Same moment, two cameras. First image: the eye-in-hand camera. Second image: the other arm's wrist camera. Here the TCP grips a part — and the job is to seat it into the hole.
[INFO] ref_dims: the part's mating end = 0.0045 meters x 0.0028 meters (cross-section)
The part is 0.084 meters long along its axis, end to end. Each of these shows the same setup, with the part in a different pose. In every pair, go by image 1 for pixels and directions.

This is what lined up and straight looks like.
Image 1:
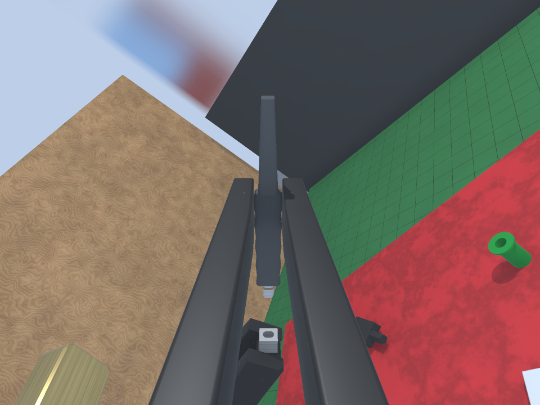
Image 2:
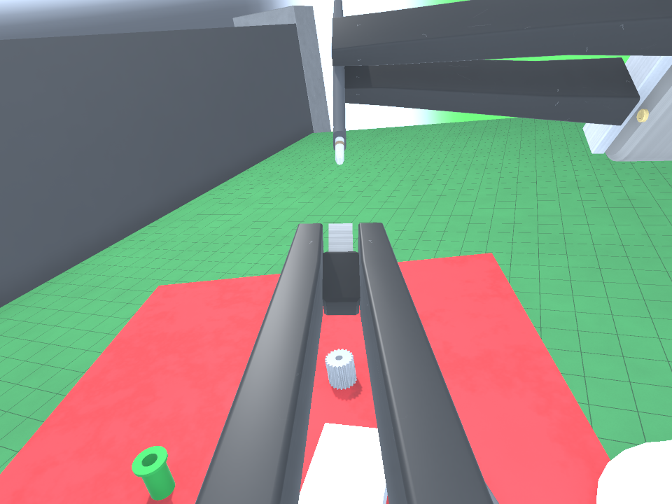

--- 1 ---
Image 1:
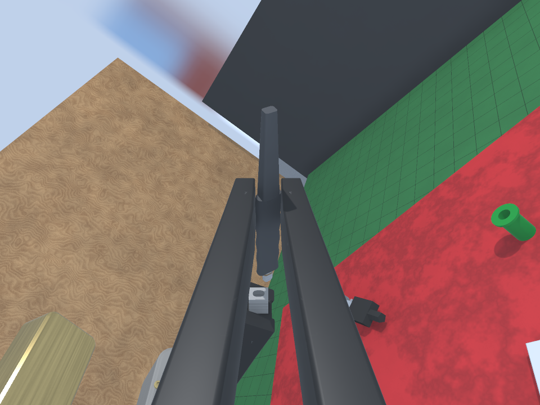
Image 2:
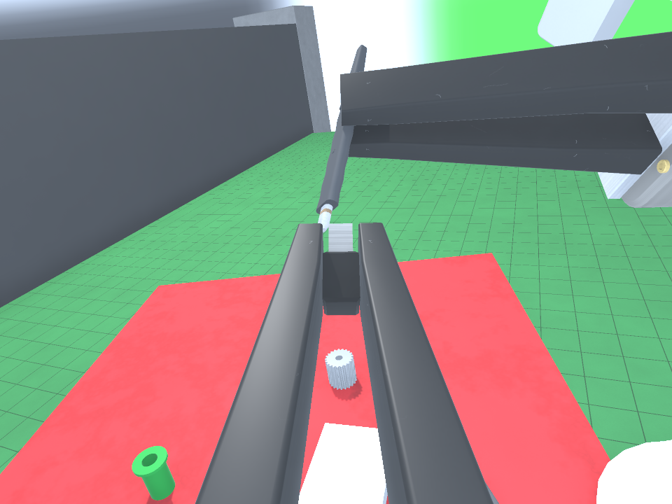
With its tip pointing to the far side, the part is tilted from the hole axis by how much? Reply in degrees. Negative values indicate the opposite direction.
10.1
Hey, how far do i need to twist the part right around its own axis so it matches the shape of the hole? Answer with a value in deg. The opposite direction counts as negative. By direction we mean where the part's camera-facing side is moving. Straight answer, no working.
-30.2
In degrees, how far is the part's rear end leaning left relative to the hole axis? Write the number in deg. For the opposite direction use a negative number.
-0.3

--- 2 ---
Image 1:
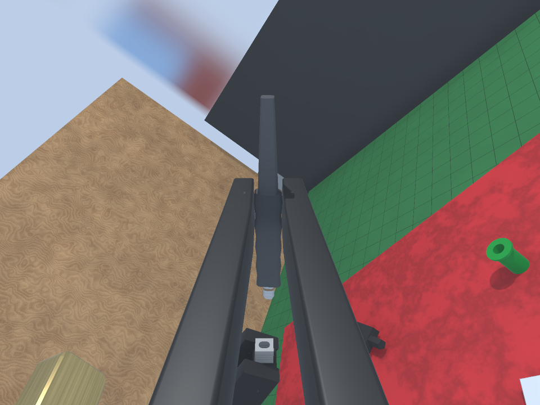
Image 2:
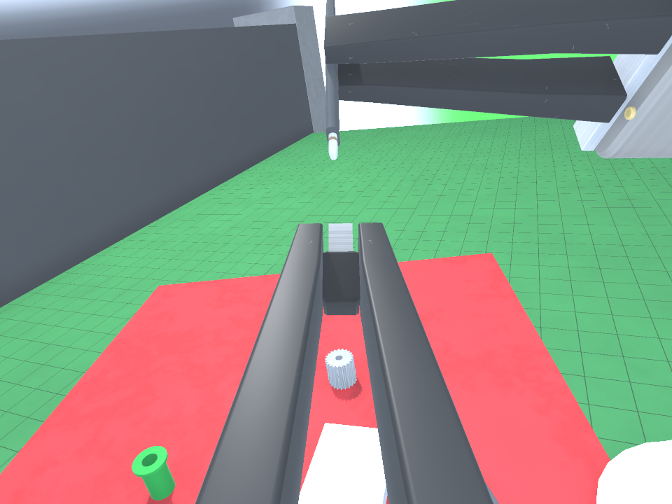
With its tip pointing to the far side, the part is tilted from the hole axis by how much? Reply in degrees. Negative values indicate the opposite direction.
-0.7
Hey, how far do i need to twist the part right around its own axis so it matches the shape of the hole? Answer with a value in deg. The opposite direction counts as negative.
4.8
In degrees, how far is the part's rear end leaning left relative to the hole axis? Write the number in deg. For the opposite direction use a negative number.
0.1

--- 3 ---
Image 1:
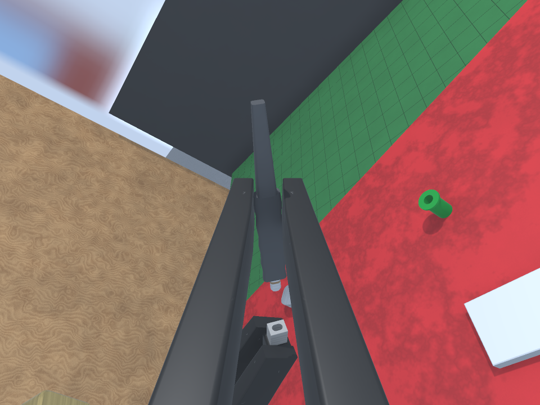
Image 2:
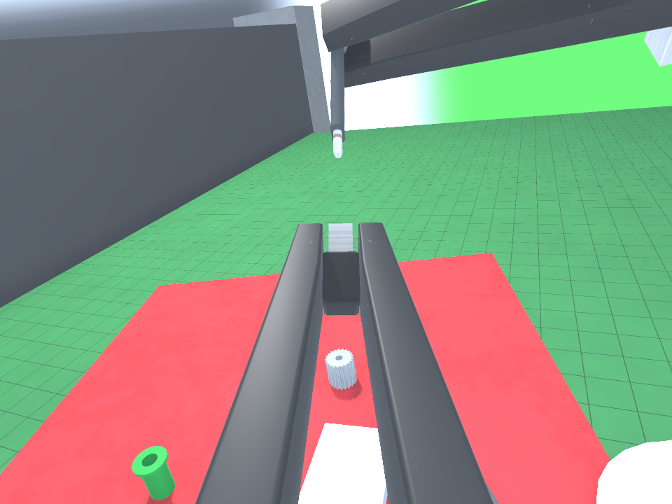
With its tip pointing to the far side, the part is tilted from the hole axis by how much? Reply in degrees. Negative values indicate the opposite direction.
2.1
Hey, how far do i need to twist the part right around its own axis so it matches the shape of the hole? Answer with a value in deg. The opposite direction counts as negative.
5.6
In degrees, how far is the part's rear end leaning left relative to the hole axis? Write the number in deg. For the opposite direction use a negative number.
4.8

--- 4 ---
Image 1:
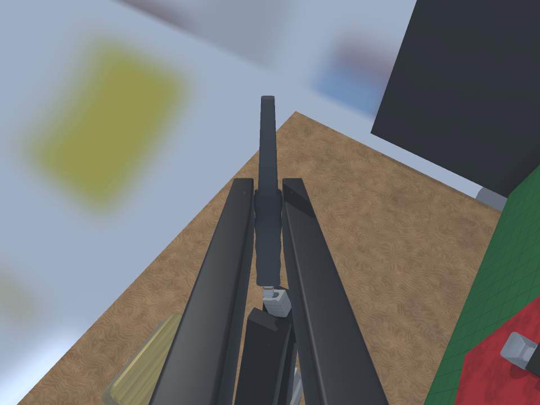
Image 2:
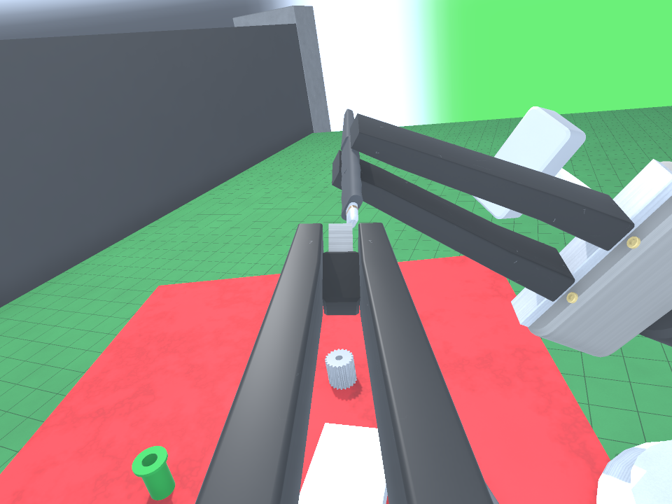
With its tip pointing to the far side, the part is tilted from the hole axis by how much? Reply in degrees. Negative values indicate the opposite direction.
15.9
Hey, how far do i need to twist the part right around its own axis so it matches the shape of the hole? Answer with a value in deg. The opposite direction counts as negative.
-23.9
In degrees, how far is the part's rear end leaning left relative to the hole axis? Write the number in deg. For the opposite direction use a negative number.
-16.4

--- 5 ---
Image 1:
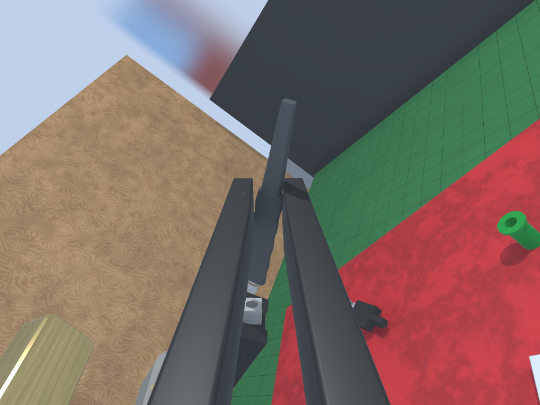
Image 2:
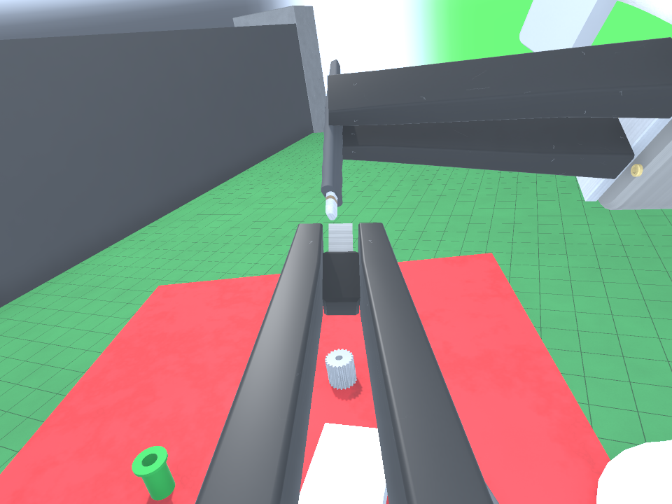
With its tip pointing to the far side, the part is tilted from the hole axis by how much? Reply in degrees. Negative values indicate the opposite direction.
1.8
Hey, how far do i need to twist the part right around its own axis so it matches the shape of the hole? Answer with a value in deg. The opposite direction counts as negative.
23.4
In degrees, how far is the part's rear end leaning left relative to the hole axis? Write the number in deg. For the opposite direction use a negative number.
-8.9
